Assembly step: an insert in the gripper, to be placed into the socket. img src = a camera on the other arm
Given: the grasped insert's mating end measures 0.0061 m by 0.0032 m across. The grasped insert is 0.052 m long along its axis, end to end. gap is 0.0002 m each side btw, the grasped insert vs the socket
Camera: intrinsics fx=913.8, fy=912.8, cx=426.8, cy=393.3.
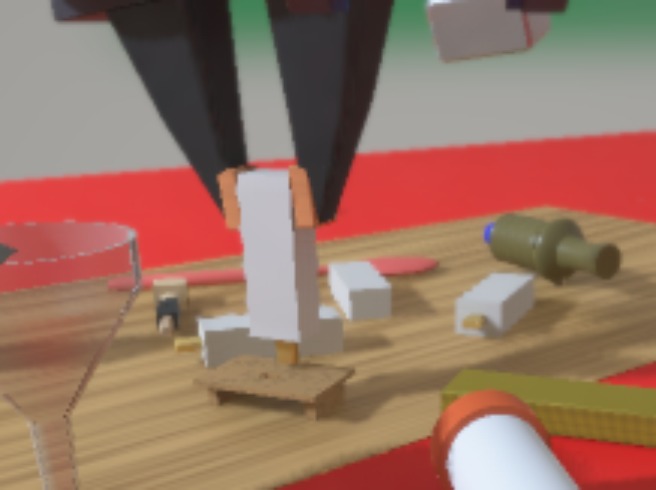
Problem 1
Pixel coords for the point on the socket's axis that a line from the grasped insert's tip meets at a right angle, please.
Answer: (270, 370)
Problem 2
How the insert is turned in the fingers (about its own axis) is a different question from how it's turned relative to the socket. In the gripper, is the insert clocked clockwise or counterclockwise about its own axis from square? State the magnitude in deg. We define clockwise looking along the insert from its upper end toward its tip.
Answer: Can't tell exactly from this view: probably between 34.0° clockwise and 30.0° counterclockwise. I'd look again from closer, or from another side.
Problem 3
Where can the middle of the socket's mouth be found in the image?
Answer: (270, 376)
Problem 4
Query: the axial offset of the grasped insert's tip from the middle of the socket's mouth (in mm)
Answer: 1.8
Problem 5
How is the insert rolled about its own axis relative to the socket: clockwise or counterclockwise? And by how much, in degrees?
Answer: Hard to tell from this view: somewhere between 53.0° clockwise and 11.0° counterclockwise. A closer look or another angle would help.
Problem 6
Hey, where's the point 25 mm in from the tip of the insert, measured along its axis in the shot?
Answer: (281, 275)
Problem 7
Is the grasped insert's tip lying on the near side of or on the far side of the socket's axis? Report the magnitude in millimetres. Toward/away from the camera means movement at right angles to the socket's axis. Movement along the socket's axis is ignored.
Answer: Unclear from this view: somewhere between 2.0 mm to the far side and 14.0 mm to the far side. I'd look again from closer, or from another side.
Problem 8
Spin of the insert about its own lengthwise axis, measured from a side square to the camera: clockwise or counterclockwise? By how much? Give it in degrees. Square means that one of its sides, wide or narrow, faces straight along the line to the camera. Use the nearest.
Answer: Can't tell exactly from this view: somewhere between 67.0° clockwise and 2.0° clockwise. A closer look or another angle would help.
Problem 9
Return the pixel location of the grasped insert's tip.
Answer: (288, 361)
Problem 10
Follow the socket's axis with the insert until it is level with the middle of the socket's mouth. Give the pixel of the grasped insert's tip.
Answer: (288, 367)
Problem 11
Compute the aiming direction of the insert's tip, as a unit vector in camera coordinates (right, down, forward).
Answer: [0.01, 0.94, 0.35]
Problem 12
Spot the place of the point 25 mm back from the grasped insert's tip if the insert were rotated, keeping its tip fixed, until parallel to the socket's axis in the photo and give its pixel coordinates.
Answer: (281, 275)
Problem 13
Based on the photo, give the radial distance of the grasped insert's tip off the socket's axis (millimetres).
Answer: 8.1
